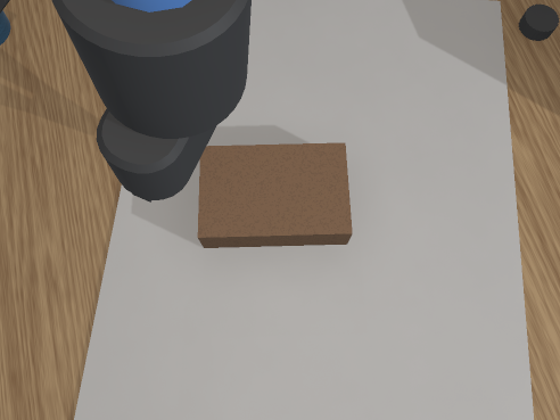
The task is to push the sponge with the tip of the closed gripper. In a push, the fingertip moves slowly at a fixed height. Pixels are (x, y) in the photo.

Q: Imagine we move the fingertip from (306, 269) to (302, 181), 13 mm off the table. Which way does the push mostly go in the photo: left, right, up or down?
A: up

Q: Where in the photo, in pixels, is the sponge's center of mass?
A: (274, 195)

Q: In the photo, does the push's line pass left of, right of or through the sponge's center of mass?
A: Right of it

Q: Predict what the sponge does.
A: It slides, and turns counterclockwise by about 40° (seen from above).
